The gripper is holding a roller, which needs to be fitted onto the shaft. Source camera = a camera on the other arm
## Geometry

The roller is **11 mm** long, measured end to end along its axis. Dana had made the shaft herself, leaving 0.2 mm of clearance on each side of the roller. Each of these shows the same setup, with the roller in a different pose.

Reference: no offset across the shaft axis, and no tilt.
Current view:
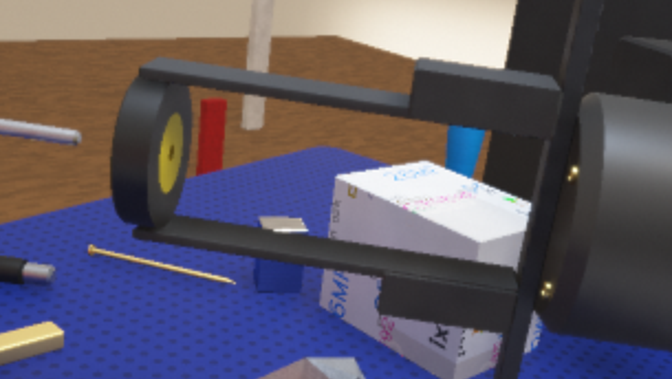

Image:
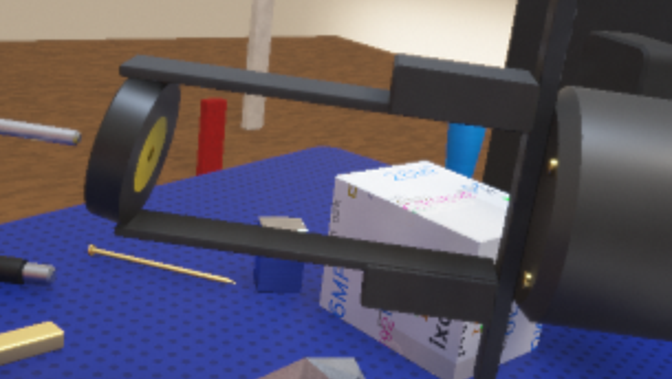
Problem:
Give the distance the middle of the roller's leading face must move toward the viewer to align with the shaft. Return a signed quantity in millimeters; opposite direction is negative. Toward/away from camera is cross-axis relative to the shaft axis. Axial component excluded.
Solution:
-1
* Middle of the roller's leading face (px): [116, 141]
